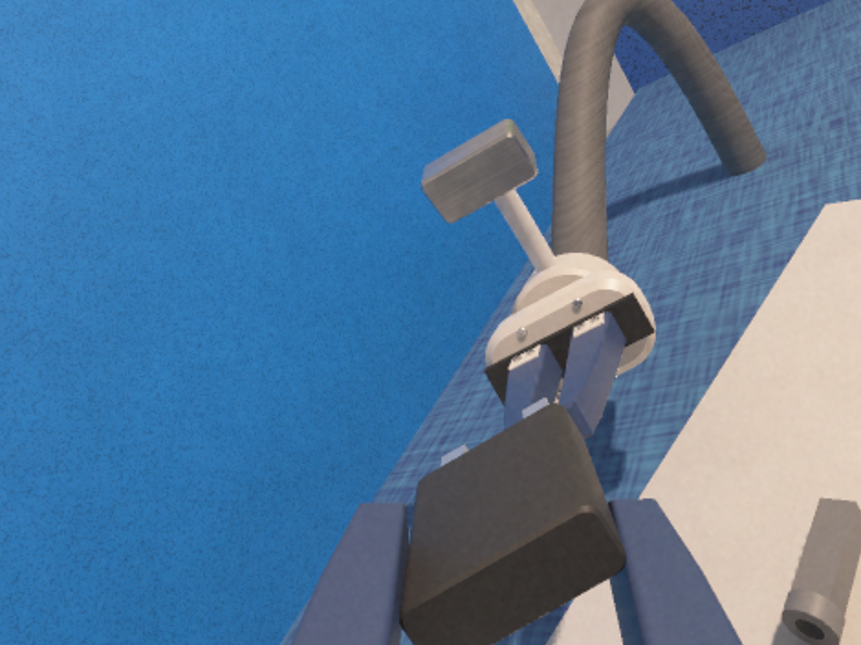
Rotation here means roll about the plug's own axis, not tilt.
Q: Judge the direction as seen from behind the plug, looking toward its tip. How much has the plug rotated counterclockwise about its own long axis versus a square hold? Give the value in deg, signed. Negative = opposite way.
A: +31
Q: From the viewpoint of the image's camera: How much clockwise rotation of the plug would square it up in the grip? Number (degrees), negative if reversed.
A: +31
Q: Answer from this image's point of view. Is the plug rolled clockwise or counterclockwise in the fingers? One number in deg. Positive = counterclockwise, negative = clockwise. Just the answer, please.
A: +31
